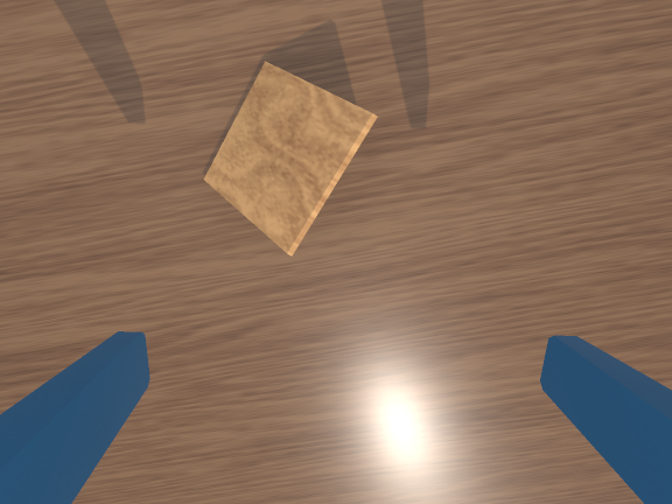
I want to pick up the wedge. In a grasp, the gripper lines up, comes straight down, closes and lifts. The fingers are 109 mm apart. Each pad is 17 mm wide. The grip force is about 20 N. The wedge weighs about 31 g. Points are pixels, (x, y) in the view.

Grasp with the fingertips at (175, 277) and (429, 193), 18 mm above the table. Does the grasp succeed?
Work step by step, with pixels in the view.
Way in: clear.
The fingers overlap it by 18 mm from their tips.
They meet a corner or a slope.
That's too steep for friction to hold.
Answer: No.
